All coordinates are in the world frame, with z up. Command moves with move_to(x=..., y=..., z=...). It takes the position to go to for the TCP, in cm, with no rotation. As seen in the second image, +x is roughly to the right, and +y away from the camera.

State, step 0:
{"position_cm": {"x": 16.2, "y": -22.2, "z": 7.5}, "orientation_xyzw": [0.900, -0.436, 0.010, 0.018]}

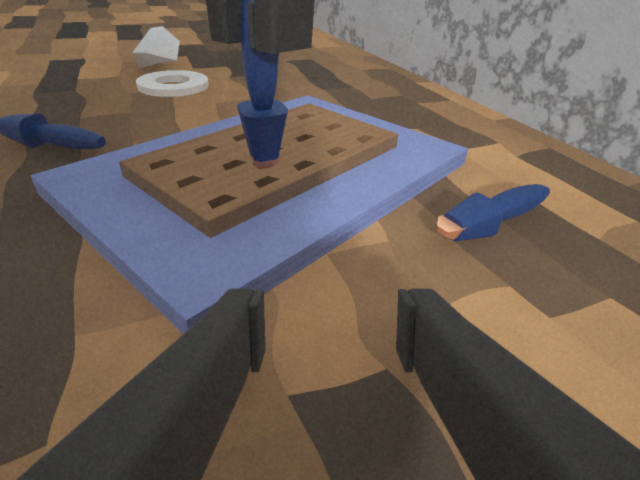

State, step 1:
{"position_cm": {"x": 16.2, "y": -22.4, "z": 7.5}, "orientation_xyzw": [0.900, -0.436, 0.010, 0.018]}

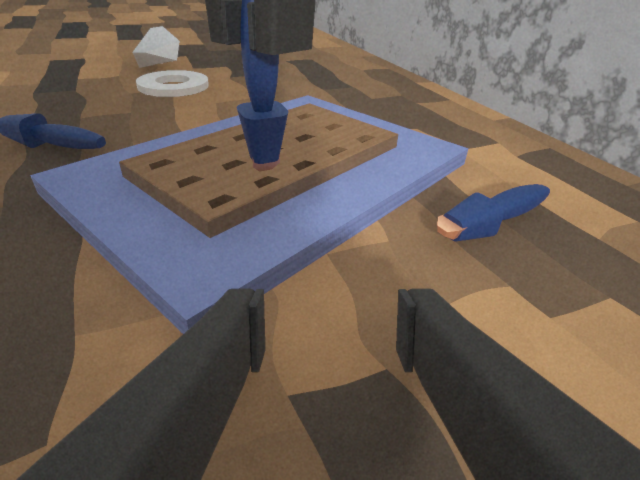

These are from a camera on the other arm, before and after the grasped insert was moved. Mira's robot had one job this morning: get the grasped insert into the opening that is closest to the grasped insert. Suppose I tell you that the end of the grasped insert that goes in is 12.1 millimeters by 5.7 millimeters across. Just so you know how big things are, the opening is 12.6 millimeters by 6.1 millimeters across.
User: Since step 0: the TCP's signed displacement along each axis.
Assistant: {"x": 0.0, "y": -0.2, "z": 0.0}
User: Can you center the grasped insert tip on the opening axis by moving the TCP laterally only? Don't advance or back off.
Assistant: move_to(x=16.2, y=-22.4, z=7.5)
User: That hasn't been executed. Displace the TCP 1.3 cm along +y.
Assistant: move_to(x=16.2, y=-21.1, z=7.5)
